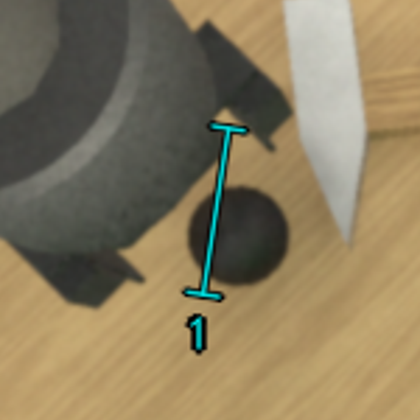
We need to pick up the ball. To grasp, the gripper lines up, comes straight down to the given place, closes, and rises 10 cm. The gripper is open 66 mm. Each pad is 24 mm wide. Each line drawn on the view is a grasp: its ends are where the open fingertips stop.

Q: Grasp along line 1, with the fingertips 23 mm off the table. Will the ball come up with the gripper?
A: Yes
